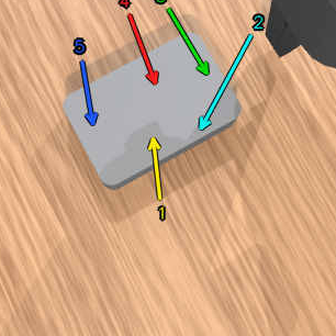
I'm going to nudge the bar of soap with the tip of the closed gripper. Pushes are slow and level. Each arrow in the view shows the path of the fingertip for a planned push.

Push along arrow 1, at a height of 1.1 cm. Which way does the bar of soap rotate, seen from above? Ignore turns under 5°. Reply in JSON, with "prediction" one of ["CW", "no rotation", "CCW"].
{"prediction": "no rotation"}
